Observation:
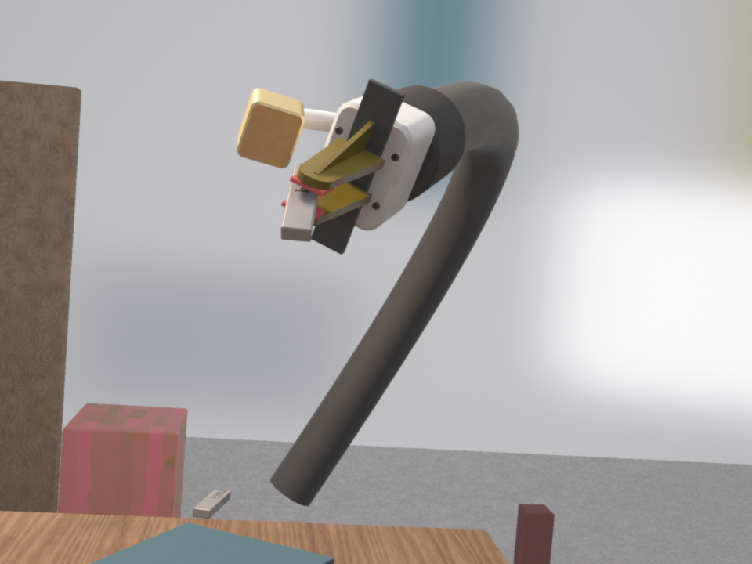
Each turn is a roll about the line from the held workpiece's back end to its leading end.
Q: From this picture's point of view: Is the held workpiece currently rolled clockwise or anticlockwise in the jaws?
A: Anticlockwise
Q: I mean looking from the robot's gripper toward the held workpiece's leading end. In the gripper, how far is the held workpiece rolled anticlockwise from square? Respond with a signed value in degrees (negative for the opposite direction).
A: -16
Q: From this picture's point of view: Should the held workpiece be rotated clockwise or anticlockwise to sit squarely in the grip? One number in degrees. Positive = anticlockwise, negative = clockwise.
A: -16
